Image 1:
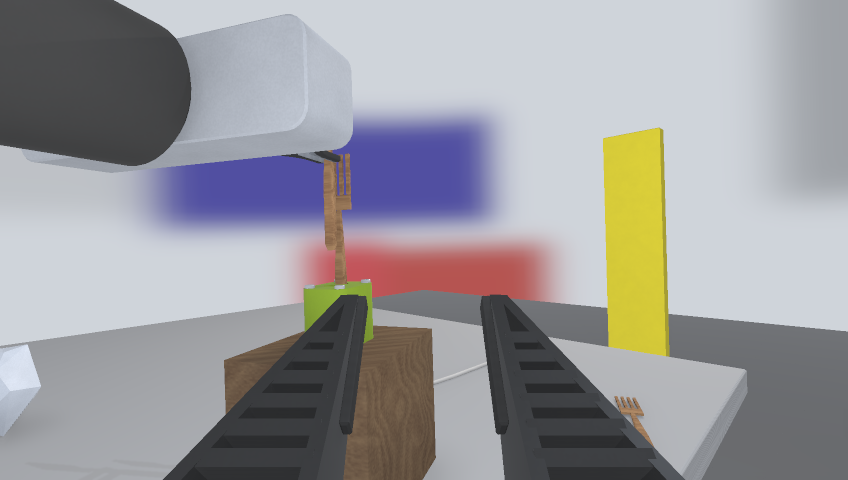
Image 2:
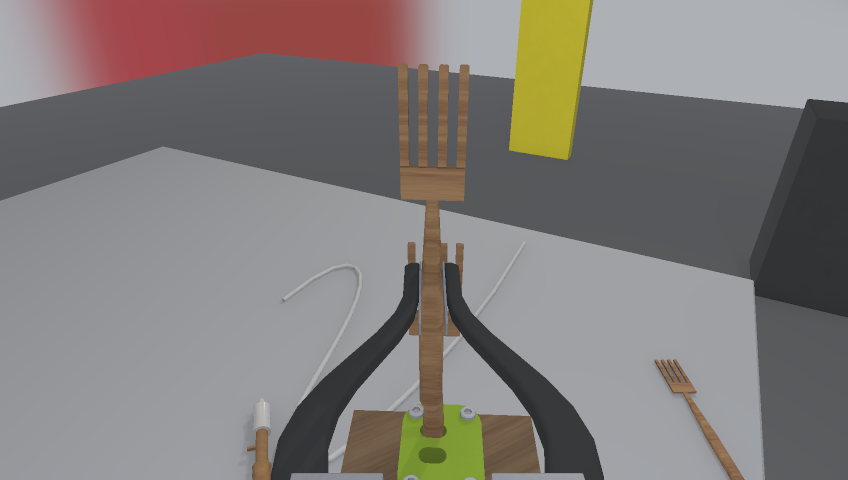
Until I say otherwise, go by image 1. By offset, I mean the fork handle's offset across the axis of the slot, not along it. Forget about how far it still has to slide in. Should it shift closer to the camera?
Yes

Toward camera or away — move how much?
2.7 mm toward the camera.

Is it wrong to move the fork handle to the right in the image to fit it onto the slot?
Yes
